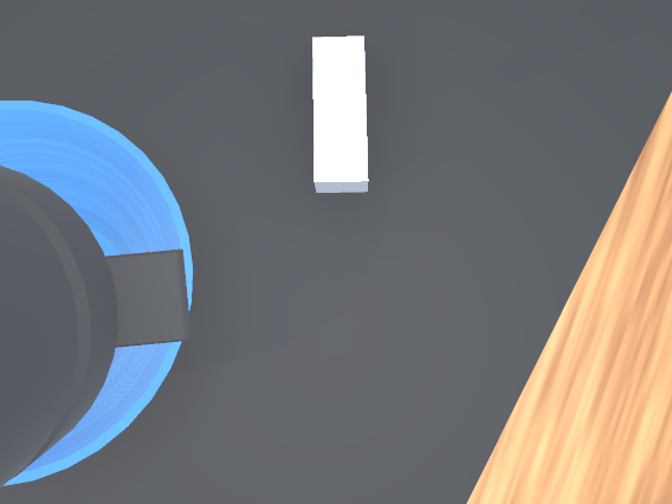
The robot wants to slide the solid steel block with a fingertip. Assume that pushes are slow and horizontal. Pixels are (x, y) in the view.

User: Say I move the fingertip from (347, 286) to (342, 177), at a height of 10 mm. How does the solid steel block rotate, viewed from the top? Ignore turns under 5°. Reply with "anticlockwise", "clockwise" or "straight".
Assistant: straight
